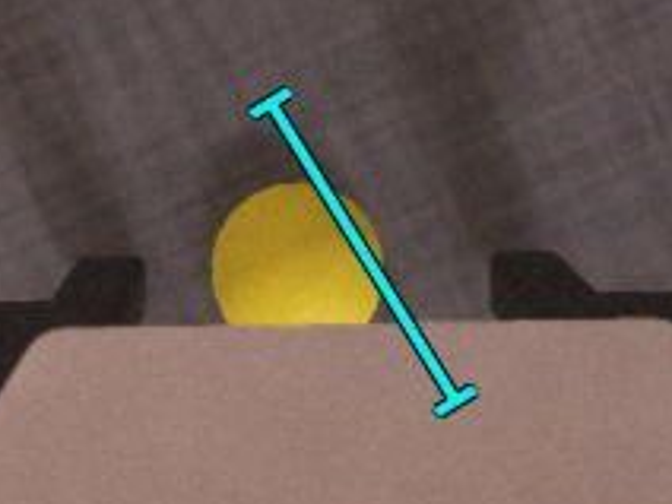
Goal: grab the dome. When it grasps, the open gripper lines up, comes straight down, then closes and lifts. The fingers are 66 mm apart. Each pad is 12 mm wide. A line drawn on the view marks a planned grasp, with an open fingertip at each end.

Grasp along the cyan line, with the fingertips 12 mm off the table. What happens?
It slips out as the fingers close.
